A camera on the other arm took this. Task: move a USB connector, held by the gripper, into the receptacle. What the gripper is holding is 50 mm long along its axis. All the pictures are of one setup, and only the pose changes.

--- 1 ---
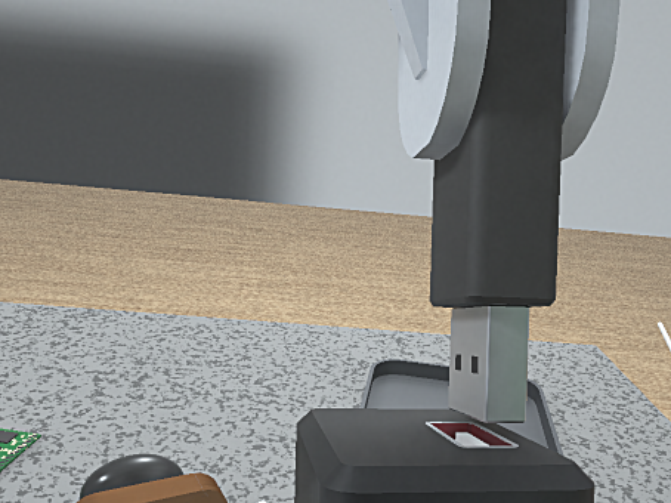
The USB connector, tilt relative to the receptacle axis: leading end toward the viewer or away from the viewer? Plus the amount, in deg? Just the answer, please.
2° toward
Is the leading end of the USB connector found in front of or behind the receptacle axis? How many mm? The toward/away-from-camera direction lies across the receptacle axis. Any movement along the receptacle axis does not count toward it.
5.2 mm behind
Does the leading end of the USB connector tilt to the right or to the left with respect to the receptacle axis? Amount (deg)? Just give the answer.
1° right
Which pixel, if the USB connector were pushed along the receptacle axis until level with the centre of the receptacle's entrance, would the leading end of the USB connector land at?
(483, 426)

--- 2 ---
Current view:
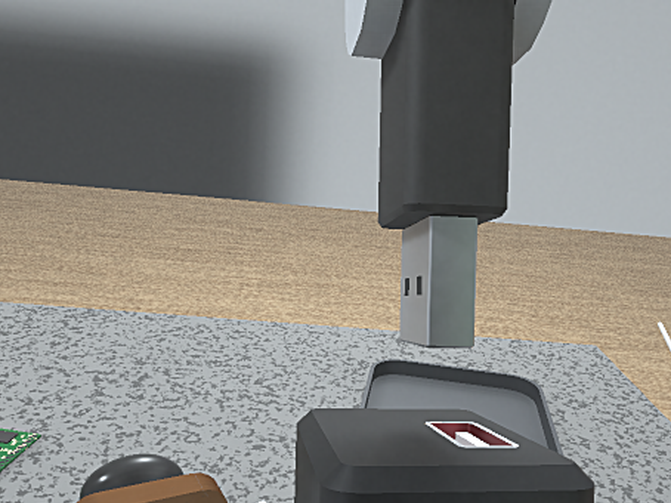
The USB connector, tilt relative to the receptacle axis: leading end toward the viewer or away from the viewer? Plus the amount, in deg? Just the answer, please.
0°
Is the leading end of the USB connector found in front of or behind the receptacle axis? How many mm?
2.2 mm in front
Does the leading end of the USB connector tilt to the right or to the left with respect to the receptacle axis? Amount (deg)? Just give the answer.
1° right
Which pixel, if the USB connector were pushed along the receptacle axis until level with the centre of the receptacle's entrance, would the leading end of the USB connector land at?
(430, 435)

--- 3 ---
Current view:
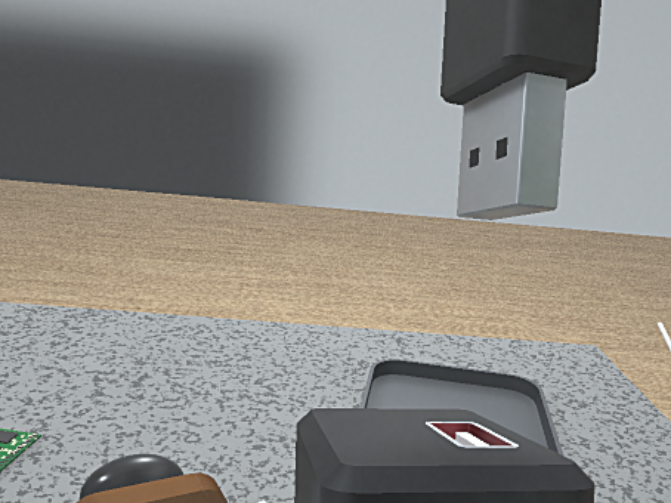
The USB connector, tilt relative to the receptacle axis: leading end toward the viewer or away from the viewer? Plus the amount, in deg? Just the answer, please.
1° away
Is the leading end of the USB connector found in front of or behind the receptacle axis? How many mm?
0.5 mm behind
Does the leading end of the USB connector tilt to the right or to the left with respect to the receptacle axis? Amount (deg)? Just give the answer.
1° left
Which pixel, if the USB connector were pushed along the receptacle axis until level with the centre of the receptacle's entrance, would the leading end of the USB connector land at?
(493, 434)

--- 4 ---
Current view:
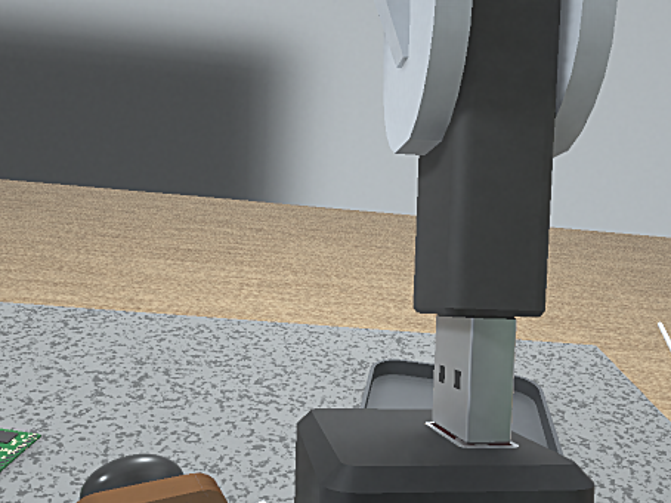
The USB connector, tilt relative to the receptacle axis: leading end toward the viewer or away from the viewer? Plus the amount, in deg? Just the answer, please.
0°
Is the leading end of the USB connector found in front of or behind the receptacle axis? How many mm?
0.0 mm
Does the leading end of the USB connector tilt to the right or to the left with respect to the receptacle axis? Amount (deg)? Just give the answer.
0°
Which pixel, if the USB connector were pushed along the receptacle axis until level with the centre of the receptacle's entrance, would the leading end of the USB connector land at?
(468, 434)

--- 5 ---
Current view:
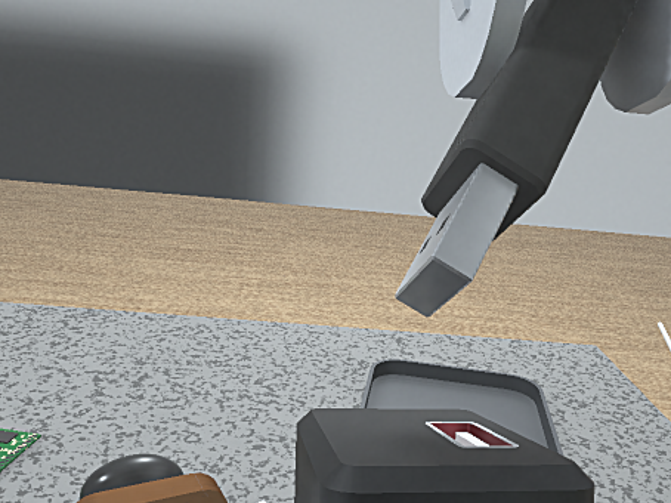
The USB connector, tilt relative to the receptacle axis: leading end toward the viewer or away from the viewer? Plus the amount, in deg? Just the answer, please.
28° toward
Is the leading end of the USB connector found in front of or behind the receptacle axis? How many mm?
1.2 mm in front
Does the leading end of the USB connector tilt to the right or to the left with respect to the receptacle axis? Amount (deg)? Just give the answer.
22° left
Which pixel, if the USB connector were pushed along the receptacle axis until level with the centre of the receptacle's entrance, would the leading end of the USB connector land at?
(423, 433)
